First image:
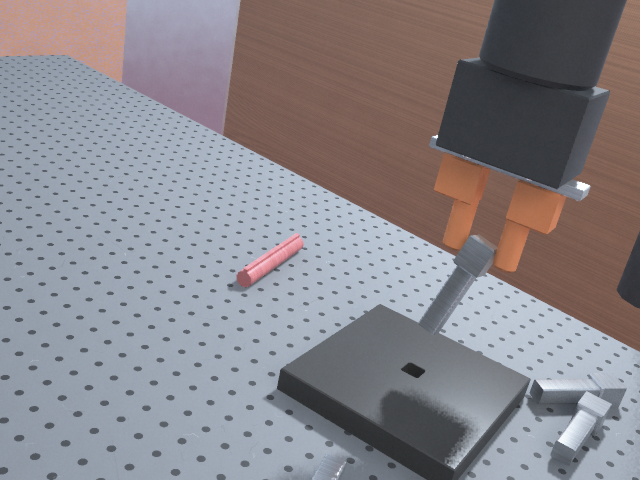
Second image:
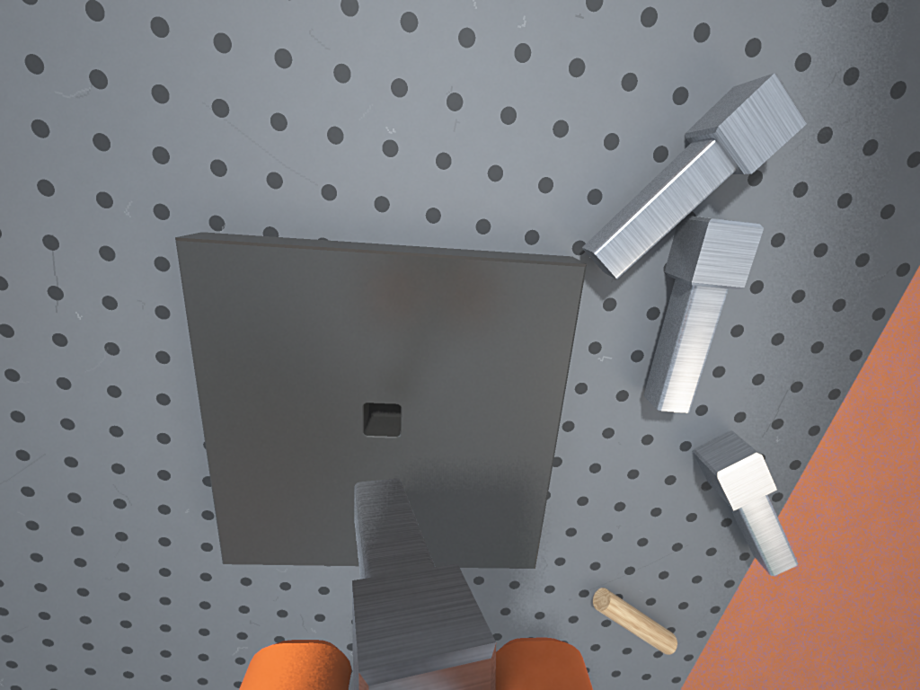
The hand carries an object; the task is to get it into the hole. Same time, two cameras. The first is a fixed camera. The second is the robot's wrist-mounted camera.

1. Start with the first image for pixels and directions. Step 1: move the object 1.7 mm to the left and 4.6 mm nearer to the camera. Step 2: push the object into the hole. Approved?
Not yet. That move goes the wrong way. Tilt the object's back end 17° to the left and 11° nearer to the camera, pivoting on its tip. Move the object 1.7 mm to the left and 4.6 mm further from the camera. Then guide it straight in.
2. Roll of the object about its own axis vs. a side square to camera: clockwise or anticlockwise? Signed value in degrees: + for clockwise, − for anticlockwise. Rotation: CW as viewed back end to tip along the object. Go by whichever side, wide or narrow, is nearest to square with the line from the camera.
11
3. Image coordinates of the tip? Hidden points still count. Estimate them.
(428, 328)
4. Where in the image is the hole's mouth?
(413, 369)
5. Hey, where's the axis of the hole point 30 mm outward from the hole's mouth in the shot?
(425, 328)
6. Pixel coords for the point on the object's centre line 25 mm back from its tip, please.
(451, 293)
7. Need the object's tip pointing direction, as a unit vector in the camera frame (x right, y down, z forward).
[-0.49, 0.82, 0.28]
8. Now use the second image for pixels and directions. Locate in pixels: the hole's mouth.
(381, 420)
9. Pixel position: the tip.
(378, 502)
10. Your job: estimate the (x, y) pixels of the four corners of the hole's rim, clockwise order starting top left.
(363, 403), (401, 404), (400, 437), (363, 436)
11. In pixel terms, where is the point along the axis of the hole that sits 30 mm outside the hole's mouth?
(367, 480)
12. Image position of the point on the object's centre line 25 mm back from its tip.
(391, 557)
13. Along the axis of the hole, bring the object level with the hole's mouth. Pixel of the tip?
(391, 431)
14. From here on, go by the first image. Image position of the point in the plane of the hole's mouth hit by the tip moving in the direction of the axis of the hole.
(414, 374)
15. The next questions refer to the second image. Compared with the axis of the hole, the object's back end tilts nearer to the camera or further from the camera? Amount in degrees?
18° nearer
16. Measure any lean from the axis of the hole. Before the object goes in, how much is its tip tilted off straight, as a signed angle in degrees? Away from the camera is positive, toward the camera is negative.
+18°
